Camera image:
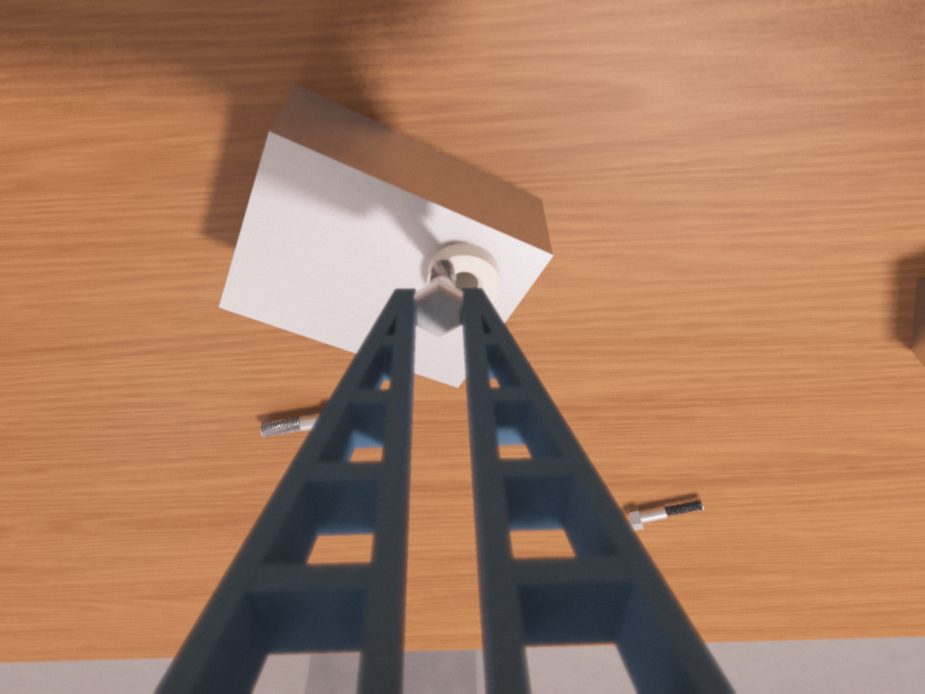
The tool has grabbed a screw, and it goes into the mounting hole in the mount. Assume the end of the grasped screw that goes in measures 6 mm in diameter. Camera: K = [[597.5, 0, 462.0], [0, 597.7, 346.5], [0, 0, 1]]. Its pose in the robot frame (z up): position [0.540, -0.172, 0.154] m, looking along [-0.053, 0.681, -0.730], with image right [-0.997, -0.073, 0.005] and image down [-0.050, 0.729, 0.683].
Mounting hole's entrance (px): (463, 286)
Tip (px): (443, 270)
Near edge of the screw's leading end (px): (443, 259)
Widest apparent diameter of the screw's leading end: 24 px
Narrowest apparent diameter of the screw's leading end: 23 px
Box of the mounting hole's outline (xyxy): [449, 274, 478, 297]
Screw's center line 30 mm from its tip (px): (438, 308)
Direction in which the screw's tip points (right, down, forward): [0.00, -0.36, 0.93]
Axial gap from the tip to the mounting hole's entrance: 1.2 mm
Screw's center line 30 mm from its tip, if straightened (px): (441, 356)
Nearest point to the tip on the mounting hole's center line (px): (463, 288)
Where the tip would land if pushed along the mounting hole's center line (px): (443, 268)
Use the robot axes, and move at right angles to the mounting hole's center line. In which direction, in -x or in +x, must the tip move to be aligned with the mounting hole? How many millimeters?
-x, 5.3 mm
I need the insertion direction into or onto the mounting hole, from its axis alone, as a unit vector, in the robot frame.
[0.00, 0.00, -1.00]
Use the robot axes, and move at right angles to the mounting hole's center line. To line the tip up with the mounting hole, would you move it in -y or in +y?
+y
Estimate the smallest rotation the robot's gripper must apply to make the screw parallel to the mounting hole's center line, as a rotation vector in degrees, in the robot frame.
[-22, -2, 0]
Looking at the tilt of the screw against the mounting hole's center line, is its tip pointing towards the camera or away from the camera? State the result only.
Away
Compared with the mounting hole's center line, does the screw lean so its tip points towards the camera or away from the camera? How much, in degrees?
Away, 22°
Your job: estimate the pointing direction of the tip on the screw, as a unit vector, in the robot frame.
[-0.03, 0.37, -0.93]
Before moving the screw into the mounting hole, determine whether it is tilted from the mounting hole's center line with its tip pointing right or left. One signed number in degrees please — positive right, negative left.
1
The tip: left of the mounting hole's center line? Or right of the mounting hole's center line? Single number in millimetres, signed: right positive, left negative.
-5.0
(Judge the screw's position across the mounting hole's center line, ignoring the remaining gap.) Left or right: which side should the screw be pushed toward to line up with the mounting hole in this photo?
right
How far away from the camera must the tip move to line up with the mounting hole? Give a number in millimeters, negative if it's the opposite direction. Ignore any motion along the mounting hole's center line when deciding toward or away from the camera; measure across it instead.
5.4
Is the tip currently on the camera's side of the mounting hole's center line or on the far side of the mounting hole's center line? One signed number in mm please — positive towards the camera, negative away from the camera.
5.4
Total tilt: 22°
